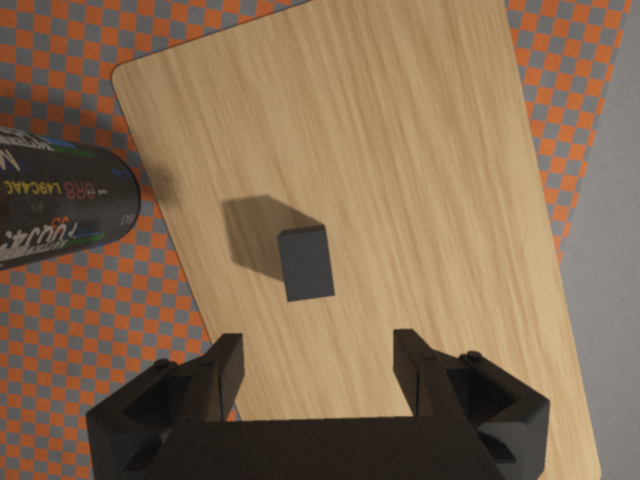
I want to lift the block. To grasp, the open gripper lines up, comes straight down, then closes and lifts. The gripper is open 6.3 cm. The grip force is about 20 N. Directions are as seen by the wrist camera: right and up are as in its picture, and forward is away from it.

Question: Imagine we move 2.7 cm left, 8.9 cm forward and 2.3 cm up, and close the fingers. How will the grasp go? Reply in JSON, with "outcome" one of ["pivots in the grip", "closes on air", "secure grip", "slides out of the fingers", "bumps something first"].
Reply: {"outcome": "bumps something first"}

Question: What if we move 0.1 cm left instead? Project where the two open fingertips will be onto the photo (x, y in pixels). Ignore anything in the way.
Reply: [240, 354] and [389, 350]

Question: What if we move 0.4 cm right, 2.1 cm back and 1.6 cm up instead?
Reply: [239, 329] and [416, 325]
